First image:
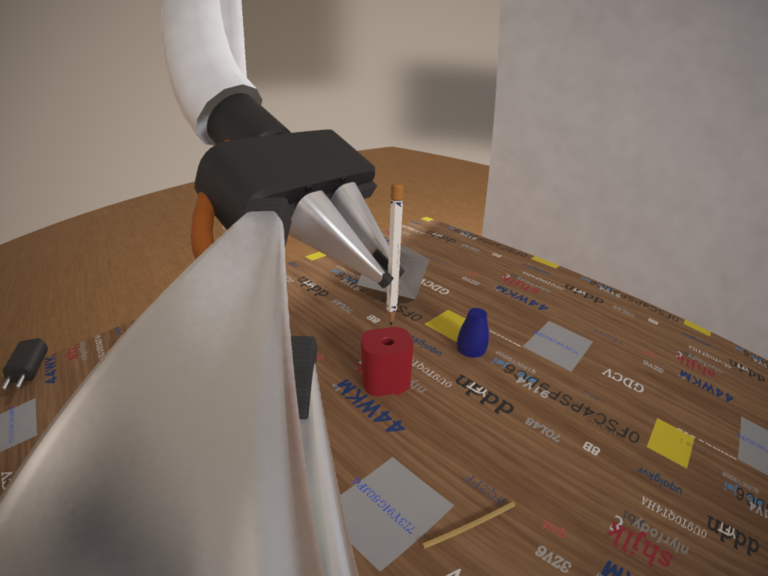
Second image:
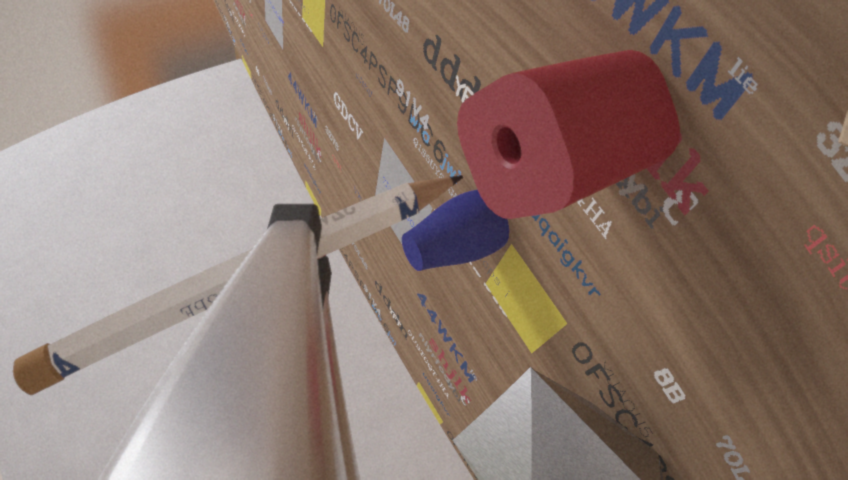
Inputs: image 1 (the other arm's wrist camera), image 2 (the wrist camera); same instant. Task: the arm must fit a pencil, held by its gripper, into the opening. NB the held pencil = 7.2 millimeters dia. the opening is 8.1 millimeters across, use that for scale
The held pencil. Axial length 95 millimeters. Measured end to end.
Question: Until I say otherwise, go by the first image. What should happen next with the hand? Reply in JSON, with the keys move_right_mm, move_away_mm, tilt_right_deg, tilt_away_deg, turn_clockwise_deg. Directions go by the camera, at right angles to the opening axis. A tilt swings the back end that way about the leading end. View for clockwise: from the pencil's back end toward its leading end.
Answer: {"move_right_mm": -1.8, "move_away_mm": -3.3, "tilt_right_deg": -1, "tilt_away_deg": -2, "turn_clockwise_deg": 0}
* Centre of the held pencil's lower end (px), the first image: x=390, y=325
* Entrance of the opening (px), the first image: x=387, y=341
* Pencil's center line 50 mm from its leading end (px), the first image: x=394, y=256
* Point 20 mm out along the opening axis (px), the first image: x=388, y=316
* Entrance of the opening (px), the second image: x=505, y=146
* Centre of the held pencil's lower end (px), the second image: x=462, y=176
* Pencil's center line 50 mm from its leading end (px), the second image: x=225, y=280
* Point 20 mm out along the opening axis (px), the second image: x=425, y=175
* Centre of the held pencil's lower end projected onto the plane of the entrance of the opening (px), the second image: x=503, y=161
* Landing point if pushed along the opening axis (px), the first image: x=390, y=338
